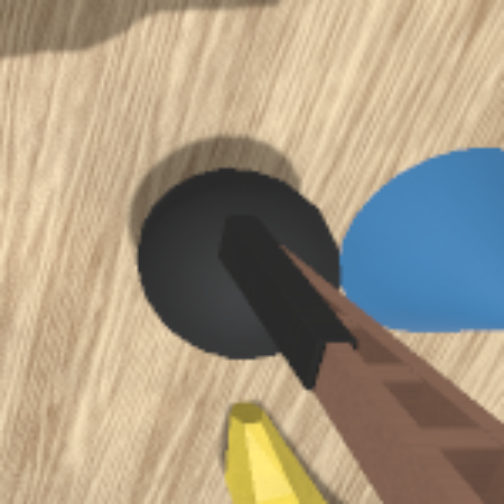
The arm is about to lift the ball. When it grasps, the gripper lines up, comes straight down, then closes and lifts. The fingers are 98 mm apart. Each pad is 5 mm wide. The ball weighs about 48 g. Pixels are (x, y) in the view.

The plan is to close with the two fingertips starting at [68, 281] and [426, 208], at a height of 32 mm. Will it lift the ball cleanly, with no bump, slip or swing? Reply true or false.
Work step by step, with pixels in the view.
Way in: clear.
The fingers overlap it by 21 mm from their tips.
Width at the pads: 50 mm
Once gripped, the pads press on it about 20° from head-on.
Weight: about 48 g
Center of mass: [233, 261], 9 mm horizontally from the middle of where it's gripped
The pads can hold that.
Answer: true
